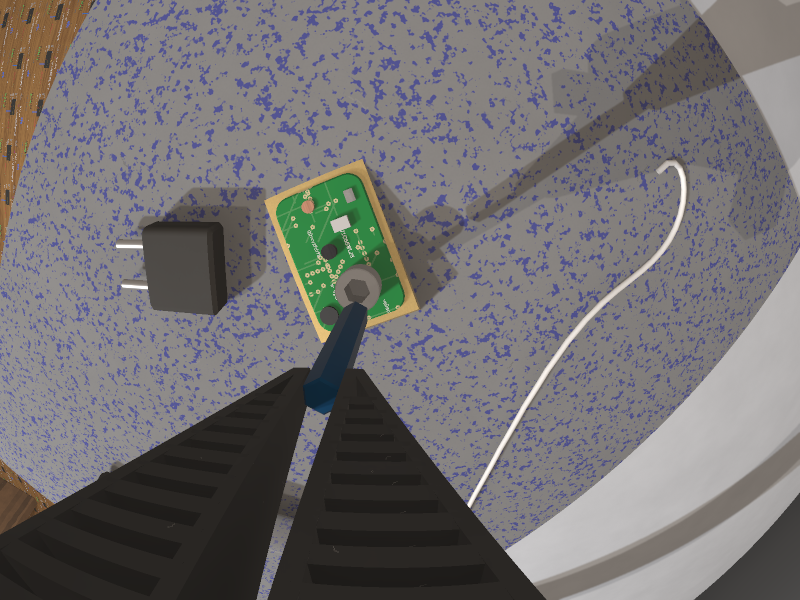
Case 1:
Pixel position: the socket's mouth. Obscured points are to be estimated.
(356,291)

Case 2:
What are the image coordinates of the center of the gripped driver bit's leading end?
(355,313)

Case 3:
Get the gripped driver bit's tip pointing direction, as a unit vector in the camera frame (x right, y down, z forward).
[0.03, -0.26, 0.96]

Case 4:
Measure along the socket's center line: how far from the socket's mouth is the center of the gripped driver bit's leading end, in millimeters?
Can't tell exactly when looking along the axis: probably 0 to 16 mm. A look from the side would help.

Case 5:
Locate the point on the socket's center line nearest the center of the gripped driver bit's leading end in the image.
(353,295)

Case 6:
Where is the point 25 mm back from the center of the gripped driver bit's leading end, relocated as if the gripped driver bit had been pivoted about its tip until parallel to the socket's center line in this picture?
(344,335)

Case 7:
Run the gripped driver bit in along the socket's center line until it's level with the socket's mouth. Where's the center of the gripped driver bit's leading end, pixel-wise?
(358,308)

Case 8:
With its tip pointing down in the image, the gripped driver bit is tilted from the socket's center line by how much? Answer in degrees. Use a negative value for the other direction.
-3

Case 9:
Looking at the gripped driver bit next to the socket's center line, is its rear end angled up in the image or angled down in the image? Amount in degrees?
Down, 3°

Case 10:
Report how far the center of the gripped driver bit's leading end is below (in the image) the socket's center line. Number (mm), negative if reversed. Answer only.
+6.4

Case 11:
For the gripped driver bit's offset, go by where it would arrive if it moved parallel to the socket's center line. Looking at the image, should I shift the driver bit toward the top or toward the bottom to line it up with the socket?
Shift it toward the top of the image.

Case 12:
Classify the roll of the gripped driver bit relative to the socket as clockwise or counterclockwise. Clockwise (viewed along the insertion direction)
Clockwise

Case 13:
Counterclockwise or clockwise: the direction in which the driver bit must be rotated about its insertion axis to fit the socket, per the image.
counterclockwise

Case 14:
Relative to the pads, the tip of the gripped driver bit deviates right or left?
Right

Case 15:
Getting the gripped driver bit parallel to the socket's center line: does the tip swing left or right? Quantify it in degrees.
0°
